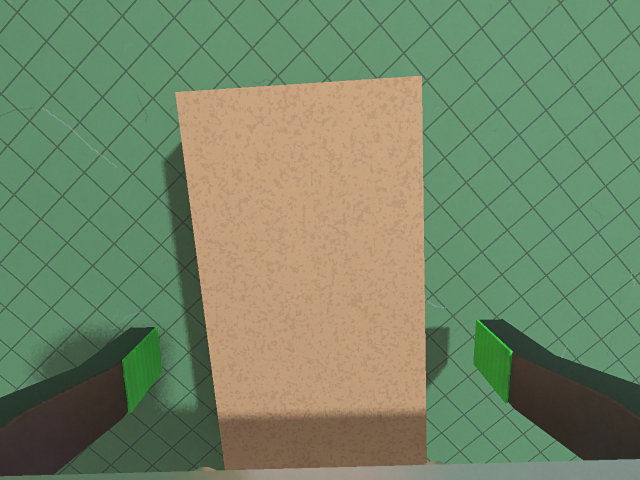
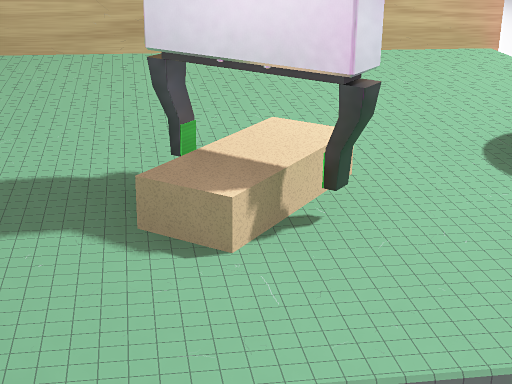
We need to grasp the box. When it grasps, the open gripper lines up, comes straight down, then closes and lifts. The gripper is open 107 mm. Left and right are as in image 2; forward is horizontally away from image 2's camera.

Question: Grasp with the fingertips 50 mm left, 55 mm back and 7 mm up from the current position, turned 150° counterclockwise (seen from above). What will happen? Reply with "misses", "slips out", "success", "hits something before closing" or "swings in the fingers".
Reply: slips out
